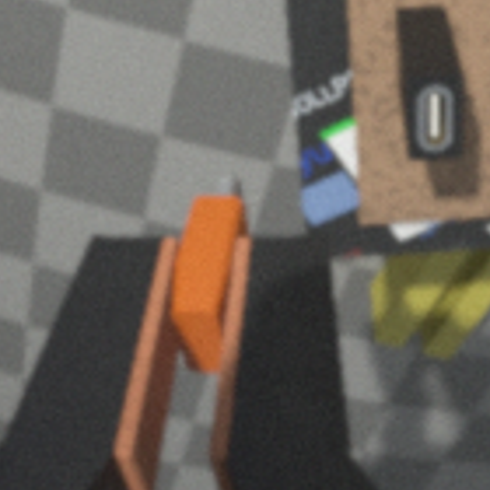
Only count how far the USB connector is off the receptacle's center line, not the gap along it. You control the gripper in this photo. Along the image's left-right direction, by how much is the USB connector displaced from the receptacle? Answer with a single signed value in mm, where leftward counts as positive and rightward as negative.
+25.6 mm
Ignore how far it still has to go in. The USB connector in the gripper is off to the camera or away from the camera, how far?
Away from the camera, 7.3 mm.
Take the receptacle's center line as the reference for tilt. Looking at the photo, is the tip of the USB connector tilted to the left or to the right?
To the right.
